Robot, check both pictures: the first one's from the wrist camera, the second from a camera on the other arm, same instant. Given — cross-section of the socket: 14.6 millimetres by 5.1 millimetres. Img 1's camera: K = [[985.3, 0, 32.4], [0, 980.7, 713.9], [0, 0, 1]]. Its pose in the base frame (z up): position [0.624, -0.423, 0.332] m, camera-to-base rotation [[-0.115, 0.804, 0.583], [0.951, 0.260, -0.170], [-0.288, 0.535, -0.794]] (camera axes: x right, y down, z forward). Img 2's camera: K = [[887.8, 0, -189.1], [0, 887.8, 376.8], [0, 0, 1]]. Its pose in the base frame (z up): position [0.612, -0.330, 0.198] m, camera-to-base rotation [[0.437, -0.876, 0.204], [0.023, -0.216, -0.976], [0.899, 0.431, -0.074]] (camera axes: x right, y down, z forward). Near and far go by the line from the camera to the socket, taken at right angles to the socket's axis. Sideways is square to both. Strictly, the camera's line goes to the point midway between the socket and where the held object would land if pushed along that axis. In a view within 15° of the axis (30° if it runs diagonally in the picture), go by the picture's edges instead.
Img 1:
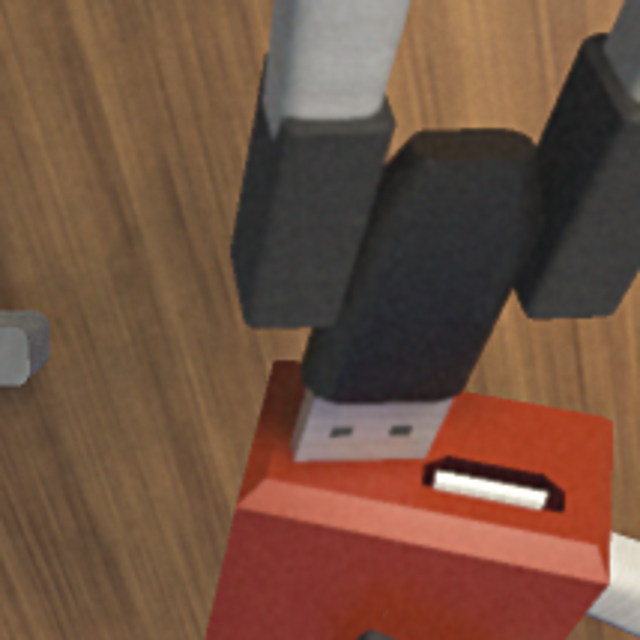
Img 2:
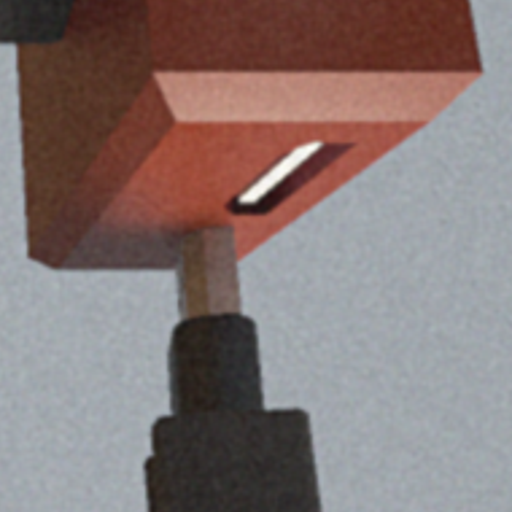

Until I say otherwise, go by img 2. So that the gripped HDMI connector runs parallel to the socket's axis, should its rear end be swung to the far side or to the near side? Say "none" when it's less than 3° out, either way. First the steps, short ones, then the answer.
Tip at [201, 252]
10 mm back along its center line: [209, 346]
If it were straight, that would be at [211, 347]
The difference has a component of 0.8 px to the near side
At about 2.31 px/mm, that's 0.8 / 2.31 = 0.3 mm
Its rear end leans asin(0.3 / 10) = 2° that way, so its tip points to the far side
Final answer: none

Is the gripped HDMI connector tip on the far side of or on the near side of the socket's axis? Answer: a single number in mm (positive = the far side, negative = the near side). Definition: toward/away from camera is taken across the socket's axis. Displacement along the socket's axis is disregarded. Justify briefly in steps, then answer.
Img 2: tip at [201, 252], socket at [278, 182]
Img 1: tip at [354, 446], socket at [493, 481]
Let g be the gap along the axis, d the offset away from img 2's camera, and s the offset to the right in img 2
s ≈ -7.1 mm
In img 2 it looks 5.6 mm out along the axis: 0.93 g + 0.37 d + 0.02 s = 5.6
In img 1 it looks -1.9 mm out along the axis: 0.73 g - 0.47 d - 0.49 s = -1.9
Solving: g = 1.0 mm, d = 13.0 mm
Final answer: 13.0

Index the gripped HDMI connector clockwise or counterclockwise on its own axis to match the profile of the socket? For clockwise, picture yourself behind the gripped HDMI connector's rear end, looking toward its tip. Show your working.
Across its tip, its midline runs from [178, 254] to [225, 250]
Matched to the socket, that would run from [179, 252] to [223, 253]
So it's rolled about 19° counterclockwise
Final answer: Clockwise

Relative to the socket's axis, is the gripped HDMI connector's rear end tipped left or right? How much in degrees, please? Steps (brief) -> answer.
Tip at [201, 252]
10 mm back along its center line: [209, 346]
If it were straight, that would be at [211, 347]
The difference has a component of 1.6 px left
At about 10.95 px/mm, that's 1.6 / 10.95 = 0.1 mm
Its rear end leans asin(0.1 / 10) = 1° that way, so its tip points right
Final answer: Left, 1°

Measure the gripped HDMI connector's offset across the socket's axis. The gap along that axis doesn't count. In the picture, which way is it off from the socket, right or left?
left

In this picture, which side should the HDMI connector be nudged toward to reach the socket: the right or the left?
It should be nudged toward the right.
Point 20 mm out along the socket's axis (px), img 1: [580, 325]
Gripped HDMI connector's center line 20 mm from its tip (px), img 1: [418, 283]
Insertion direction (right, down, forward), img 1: [0.02, 0.49, 0.87]
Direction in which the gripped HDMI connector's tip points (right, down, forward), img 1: [-0.01, 0.51, 0.86]
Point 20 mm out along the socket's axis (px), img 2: [306, 410]
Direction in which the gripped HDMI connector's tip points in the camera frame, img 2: [0.03, -0.97, 0.24]
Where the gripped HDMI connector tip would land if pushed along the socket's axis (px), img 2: [200, 244]
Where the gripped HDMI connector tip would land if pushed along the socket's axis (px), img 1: [352, 452]
